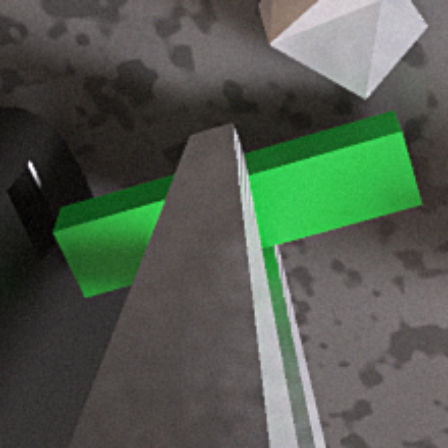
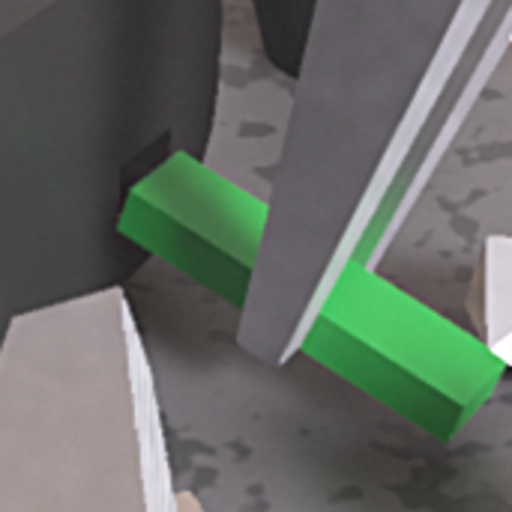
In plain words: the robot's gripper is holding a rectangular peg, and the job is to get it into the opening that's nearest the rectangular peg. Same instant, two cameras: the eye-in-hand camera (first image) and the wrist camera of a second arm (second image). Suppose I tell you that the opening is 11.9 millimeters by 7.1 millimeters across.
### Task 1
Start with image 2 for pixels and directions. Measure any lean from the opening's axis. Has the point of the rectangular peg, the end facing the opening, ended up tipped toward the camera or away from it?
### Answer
Toward the camera

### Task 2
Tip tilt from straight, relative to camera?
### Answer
9° toward the camera.

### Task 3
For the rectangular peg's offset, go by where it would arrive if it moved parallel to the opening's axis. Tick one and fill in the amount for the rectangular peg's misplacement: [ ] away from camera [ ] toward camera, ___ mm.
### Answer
Toward camera, 6.1 mm

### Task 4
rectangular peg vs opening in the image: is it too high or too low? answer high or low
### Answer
low

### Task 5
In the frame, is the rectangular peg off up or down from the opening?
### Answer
down

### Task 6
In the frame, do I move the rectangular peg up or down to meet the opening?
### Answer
up

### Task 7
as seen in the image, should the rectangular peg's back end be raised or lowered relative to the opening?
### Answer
it should be raised.

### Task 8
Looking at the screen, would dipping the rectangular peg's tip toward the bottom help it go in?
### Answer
Yes

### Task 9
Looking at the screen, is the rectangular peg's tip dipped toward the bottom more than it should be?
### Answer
No
